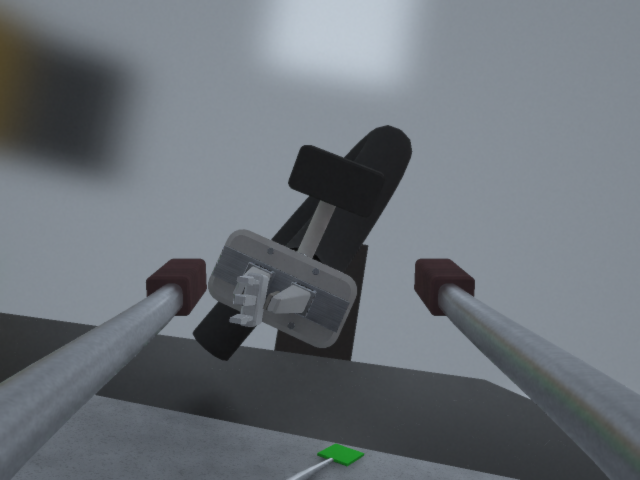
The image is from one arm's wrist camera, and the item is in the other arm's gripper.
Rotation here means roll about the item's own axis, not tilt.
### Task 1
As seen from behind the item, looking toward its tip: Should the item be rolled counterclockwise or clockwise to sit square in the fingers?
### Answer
Counterclockwise
